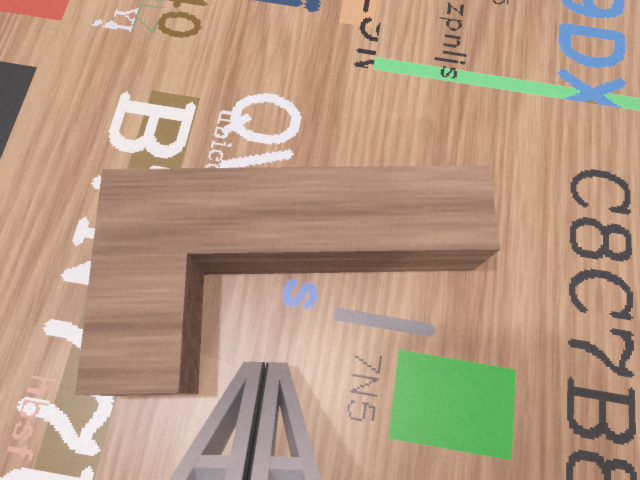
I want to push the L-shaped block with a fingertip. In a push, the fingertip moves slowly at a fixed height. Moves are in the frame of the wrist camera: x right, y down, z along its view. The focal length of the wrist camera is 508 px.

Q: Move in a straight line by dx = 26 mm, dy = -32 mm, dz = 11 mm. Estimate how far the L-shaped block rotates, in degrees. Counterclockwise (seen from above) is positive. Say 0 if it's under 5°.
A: 14

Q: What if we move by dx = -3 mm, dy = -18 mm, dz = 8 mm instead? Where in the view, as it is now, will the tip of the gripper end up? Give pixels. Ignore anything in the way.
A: (255, 288)

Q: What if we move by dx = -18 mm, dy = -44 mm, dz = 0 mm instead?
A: (180, 171)

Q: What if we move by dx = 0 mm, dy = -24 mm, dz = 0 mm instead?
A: (265, 264)
